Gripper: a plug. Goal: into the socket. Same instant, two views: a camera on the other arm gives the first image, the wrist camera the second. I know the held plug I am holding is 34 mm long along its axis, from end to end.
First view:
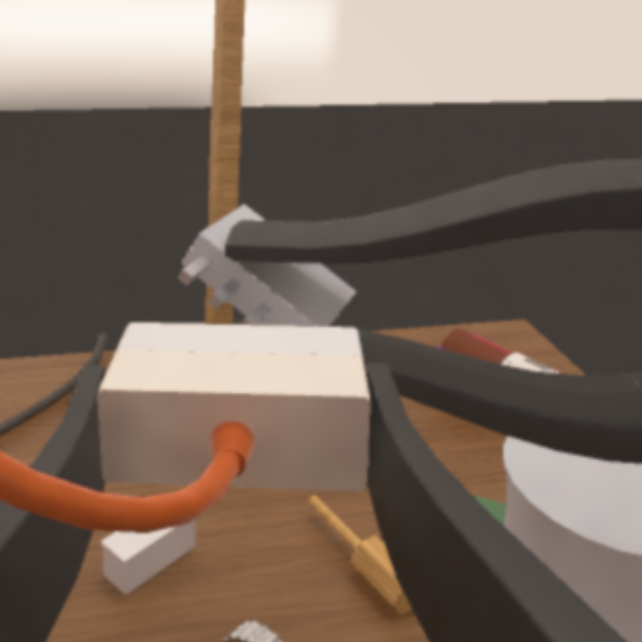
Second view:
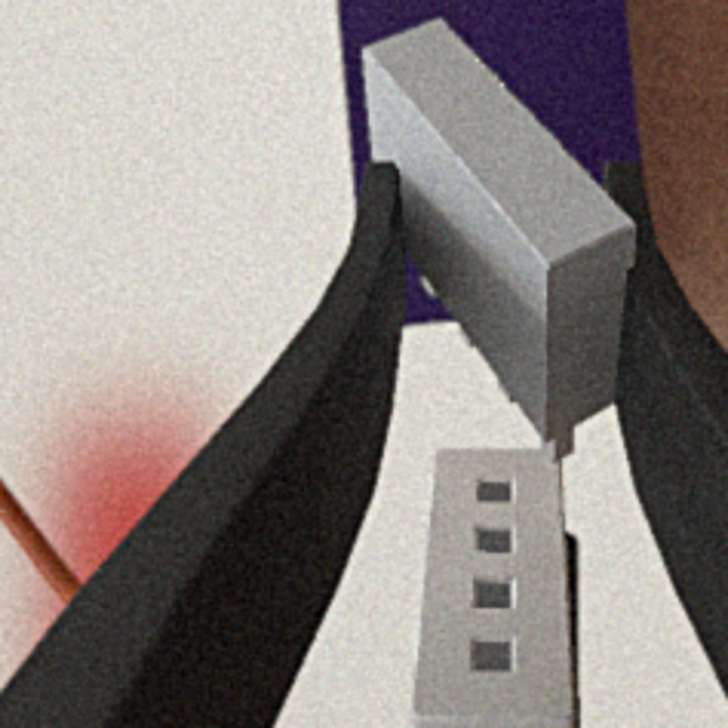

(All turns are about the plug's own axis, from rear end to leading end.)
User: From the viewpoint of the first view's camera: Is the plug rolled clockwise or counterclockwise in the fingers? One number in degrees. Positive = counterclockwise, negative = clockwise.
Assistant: -32

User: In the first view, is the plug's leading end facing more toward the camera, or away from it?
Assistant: Toward

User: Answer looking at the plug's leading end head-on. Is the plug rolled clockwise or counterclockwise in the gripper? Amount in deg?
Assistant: Clockwise, 32°
